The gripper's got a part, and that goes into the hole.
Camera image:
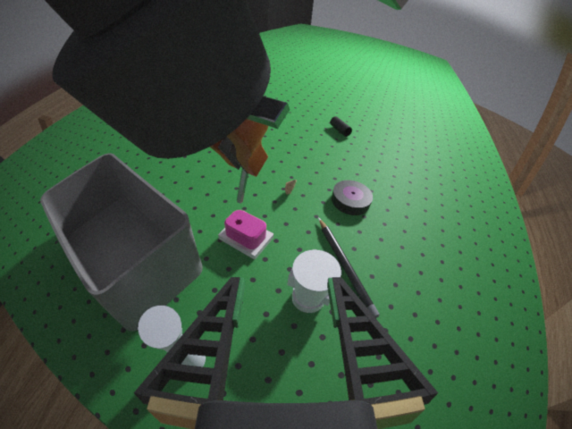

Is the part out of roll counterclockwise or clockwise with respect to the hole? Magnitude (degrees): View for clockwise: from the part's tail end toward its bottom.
Can't tell exactly from this view: somewhere between 37° clockwise and 12° counterclockwise. A closer look or another angle would help.

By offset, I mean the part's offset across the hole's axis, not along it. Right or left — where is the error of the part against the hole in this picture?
Right

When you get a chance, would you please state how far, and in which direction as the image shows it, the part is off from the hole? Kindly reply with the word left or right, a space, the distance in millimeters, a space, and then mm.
right 2 mm

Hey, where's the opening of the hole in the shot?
x=238, y=221

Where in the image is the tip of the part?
x=239, y=201

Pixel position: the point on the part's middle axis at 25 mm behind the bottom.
x=243, y=178

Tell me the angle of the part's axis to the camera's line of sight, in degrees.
47°

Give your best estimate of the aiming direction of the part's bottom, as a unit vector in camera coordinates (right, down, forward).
[-0.24, 0.68, 0.69]

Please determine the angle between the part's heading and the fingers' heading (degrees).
39°

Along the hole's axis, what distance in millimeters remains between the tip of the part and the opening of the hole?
23 mm

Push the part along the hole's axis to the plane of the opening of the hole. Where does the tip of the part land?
x=240, y=220

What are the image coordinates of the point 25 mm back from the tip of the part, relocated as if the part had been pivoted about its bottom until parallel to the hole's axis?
x=238, y=178
